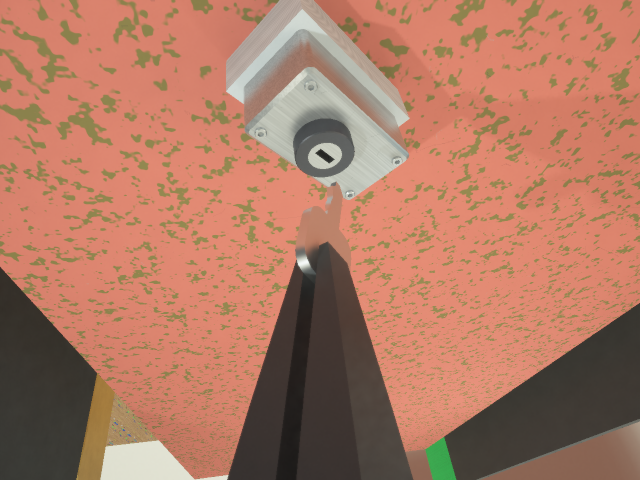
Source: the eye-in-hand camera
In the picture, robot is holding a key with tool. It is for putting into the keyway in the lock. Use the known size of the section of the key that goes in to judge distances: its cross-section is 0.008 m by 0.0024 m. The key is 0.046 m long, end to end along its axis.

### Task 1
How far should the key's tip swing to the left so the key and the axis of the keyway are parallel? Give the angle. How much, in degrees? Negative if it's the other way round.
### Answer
12.9
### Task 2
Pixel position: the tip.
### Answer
(335, 184)
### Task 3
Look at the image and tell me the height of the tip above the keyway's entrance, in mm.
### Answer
20.5
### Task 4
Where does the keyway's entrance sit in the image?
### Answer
(325, 156)
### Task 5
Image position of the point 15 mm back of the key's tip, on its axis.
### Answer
(331, 212)
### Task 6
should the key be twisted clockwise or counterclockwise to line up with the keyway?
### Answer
counterclockwise
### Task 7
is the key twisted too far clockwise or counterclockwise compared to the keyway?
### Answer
clockwise
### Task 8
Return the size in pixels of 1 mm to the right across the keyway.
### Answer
2.4
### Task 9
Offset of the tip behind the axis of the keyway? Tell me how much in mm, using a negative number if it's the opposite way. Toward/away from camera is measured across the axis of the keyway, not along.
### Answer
-3.8
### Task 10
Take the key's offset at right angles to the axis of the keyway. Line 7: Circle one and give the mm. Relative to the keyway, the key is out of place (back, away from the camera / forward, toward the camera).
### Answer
Forward, toward the camera, 3.8 mm
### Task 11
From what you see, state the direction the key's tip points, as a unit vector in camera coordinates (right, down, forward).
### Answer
[0.11, -0.73, 0.67]
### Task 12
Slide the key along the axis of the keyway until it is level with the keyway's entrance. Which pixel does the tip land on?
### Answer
(327, 148)
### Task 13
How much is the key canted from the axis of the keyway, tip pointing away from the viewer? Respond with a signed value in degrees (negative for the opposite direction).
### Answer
8.1
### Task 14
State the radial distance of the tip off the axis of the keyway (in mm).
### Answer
4.2
